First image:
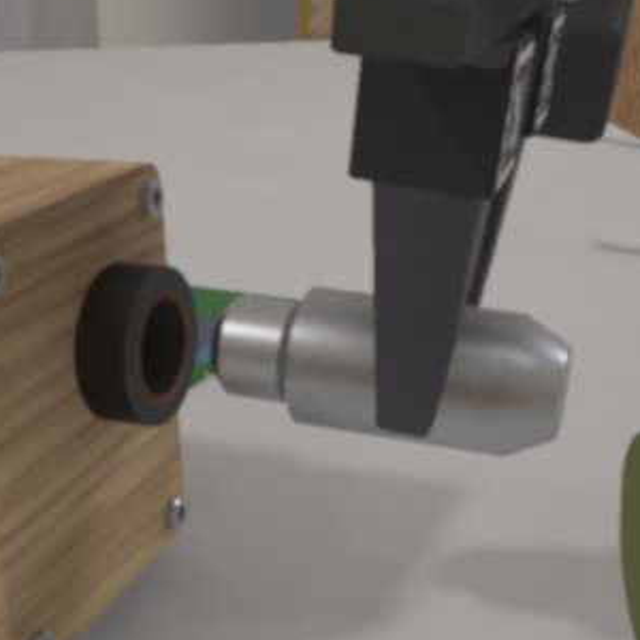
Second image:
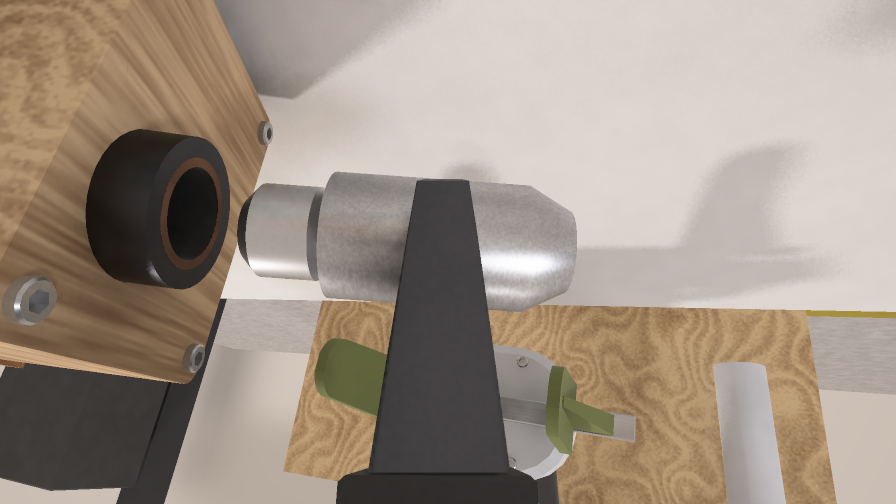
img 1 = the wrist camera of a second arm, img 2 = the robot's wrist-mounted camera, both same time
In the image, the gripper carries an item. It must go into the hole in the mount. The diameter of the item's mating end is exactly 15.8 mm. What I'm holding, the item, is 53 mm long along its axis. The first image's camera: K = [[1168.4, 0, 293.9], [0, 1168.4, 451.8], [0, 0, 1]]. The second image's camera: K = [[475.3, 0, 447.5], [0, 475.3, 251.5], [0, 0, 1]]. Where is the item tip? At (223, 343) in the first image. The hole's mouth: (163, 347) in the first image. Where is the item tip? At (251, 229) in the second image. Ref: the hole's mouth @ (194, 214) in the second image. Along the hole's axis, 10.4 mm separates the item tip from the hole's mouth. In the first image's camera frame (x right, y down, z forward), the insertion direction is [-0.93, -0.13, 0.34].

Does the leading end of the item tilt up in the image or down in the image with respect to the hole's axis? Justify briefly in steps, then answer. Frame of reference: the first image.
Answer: Leading end at (223, 343)
50 mm back along its center line: (542, 389)
If it were straight, that would be at (542, 376)
The difference has a component of 13.3 px down in the image
At about 6.95 px/mm, that's 13.3 / 6.95 = 1.9 mm
Its tail end leans asin(1.9 / 50) = 2° that way, so its leading end points up in the image
So: up

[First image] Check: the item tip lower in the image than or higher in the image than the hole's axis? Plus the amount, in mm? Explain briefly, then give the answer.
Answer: Leading end at (223, 343), hole at (163, 347)
Gap along the axis ≈ 10.4 mm
Pushed straight in, it lands at (164, 336)
Its miss has a component of 10.3 px up in the image
Scale that way ≈ 6.24 px/mm
Offset = 10.3 / 6.24 = 1.7 mm
So: higher, 1.7 mm

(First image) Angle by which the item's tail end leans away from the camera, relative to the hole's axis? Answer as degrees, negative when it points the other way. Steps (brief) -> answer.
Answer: If it were straight, the item would be seen about 66° from end-on
It's seen about 69° from end-on
Its tail end leans 69 - 66 = 3° away from the camera, so its leading end points toward the camera
So: 3
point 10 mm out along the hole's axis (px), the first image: (220, 353)
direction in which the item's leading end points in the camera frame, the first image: [-0.95, -0.16, 0.28]
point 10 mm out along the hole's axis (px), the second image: (252, 222)
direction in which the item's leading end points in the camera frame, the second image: [-1.00, -0.07, 0.00]
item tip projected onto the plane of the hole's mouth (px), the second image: (190, 220)
